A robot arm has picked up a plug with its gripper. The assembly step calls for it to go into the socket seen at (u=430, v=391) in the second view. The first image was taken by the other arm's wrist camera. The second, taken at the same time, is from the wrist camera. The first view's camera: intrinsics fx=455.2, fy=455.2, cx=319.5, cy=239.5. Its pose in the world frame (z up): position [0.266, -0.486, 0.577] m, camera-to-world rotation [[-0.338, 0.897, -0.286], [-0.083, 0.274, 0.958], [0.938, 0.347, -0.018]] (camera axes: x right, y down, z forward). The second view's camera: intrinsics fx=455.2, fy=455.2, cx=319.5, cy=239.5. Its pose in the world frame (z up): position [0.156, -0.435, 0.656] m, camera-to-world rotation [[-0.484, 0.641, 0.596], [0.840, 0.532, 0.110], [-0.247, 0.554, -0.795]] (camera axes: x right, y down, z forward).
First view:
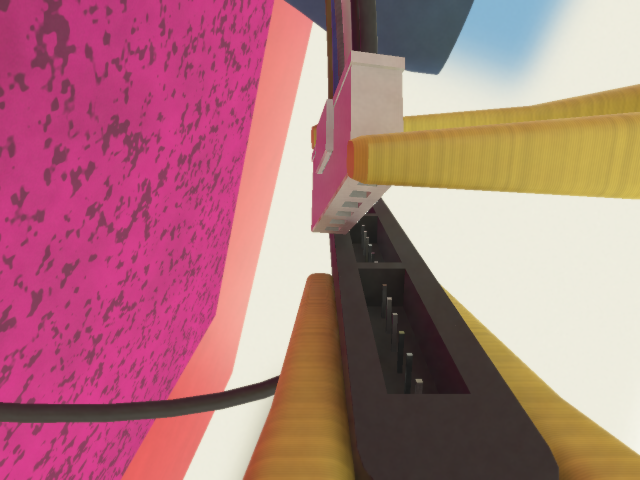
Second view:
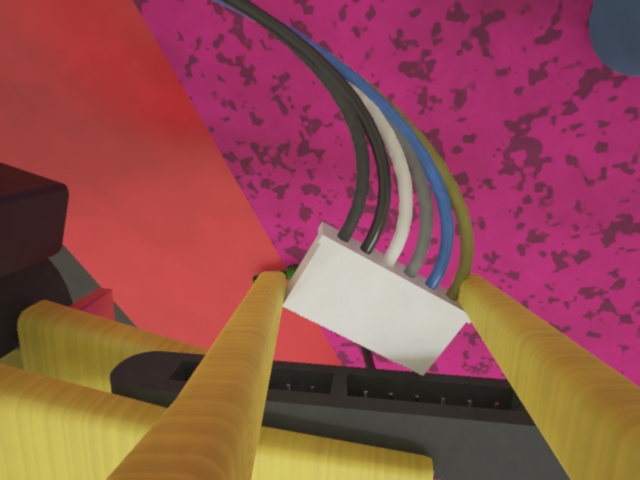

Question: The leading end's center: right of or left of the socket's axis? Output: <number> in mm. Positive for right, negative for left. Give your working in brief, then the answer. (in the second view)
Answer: Leading end at [353, 332], socket at [430, 391]
Gap along the axis ≈ 10.5 mm
Pushed straight in, it lands at [352, 370]
Its miss has a component of 79.5 px left
Scale that way ≈ 4.19 px/mm
Offset = 79.5 / 4.19 = 19.0 mm
Answer: -19.0
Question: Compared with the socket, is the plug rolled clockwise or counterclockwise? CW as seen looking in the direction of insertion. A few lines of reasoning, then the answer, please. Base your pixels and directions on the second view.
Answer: Across its leading end, its midline runs from [283, 297] to [418, 365]
Matched to the socket, that would run from [285, 291] to [420, 373]
So it's rolled about 9° counterclockwise
Answer: counterclockwise
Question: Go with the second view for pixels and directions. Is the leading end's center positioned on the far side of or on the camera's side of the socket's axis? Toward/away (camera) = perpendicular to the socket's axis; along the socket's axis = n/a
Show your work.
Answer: The second view: leading end at [353, 332], socket at [430, 391]
The first view: leading end at [348, 209], socket at [369, 235]
Let g be the gap along the axis, d the offset away from the second view's camera, and s the offset to the right in the second view
s ≈ -19.0 mm
In the second view it looks 10.8 mm out along the axis: 0.84 g + 0.54 d + 0.05 s = 10.8
In the first view it looks -4.2 mm across the axis (right is positive): -1.0 d - 0.07 s = -4.2
Solving: g = 10.4 mm, d = 5.5 mm
Answer: far side
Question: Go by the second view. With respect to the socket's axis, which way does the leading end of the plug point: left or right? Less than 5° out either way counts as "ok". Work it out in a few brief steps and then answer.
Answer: Leading end at [353, 332]
10 mm back along its center line: [375, 301]
If it were straight, that would be at [354, 294]
The difference has a component of 20.9 px right
At about 4.19 px/mm, that's 20.9 / 4.19 = 5.0 mm
Its rear end leans asin(5.0 / 10) = 30° that way, so its leading end points left
Answer: left
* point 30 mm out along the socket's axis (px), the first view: [373, 104]
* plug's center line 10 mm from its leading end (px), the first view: [348, 161]
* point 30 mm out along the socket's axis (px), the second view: [440, 269]
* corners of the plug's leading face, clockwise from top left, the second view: [284, 289], [415, 355], [422, 376], [281, 306]
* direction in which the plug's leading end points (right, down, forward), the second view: [-0.50, 0.81, 0.31]
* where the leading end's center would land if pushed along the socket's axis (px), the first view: [347, 260]
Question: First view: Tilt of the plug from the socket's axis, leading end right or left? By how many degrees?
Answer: 1° right
